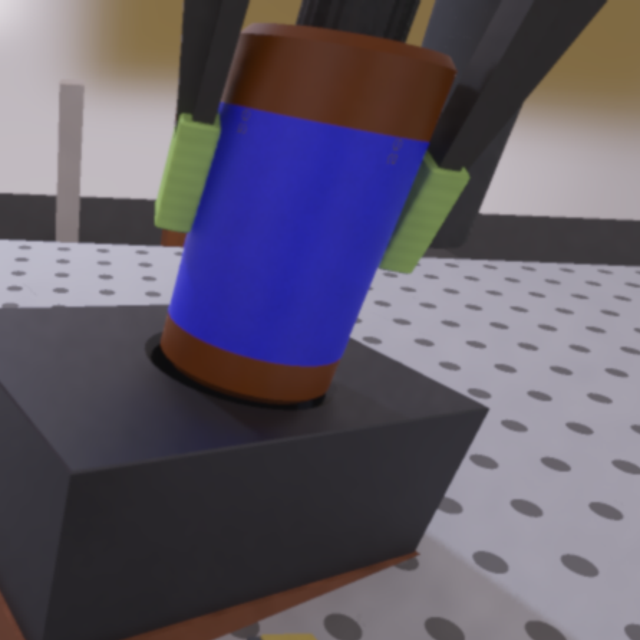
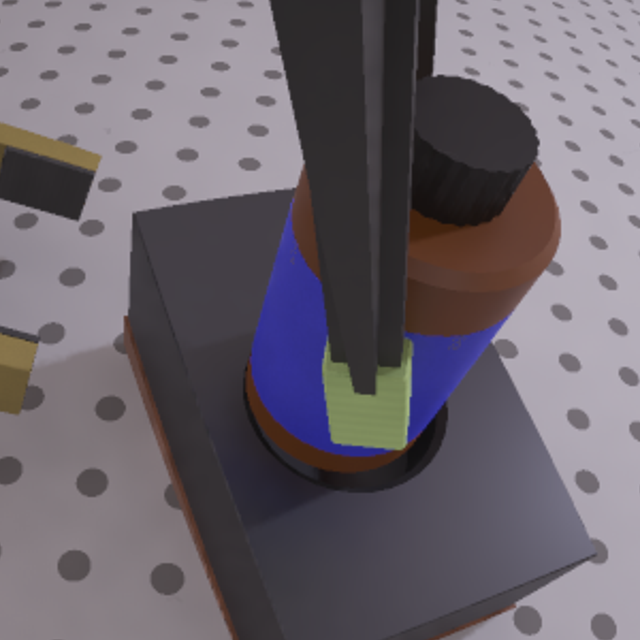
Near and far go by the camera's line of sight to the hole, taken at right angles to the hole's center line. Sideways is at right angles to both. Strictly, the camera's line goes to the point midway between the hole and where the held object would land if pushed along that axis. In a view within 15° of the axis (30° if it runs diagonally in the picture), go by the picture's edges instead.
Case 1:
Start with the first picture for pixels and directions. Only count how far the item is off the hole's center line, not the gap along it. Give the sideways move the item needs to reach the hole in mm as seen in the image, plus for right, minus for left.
-1 mm
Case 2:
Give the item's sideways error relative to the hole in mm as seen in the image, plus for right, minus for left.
+1 mm
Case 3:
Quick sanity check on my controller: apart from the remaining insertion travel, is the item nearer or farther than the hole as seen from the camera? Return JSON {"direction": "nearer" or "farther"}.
{"direction": "nearer"}
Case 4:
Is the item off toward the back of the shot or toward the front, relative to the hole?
Toward the front
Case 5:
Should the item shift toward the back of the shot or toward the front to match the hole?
Toward the back
